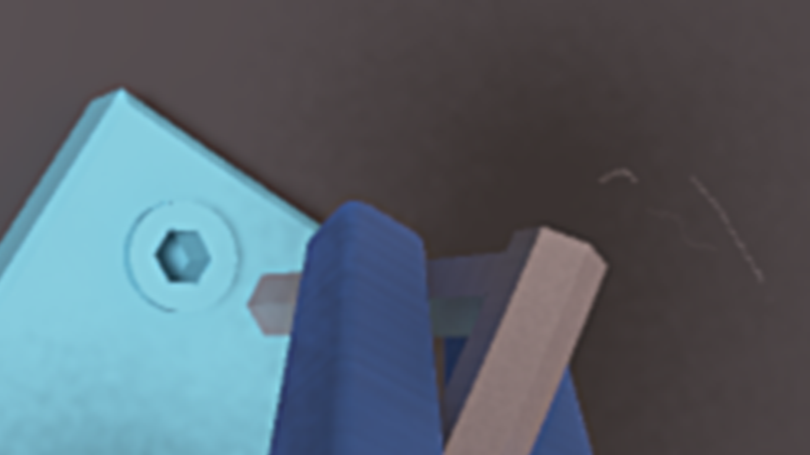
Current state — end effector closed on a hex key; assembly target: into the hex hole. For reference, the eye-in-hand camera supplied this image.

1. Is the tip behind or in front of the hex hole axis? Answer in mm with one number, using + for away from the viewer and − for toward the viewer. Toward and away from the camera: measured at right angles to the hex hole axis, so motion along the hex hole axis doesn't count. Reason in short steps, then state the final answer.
Tip at (277, 304), hex hole at (184, 256)
Gap along the axis ≈ 27.8 mm
Pushed straight in, it lands at (152, 306)
Its miss has a component of 35.2 px toward the viewer
Scale that way ≈ 10.28 px/mm
Offset = 35.2 / 10.28 = 3.4 mm
Answer: -3.4
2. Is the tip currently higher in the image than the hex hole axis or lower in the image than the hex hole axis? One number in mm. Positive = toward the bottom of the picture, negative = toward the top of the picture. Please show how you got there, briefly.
Tip at (277, 304), hex hole at (184, 256)
Gap along the axis ≈ 27.8 mm
Pushed straight in, it lands at (152, 306)
Its miss has a component of 48.3 px toward the bottom of the picture
Scale that way ≈ 10.67 px/mm
Offset = 48.3 / 10.67 = 4.5 mm
Answer: 4.5
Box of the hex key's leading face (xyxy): [245, 273, 308, 335]
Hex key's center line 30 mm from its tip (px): (490, 294)
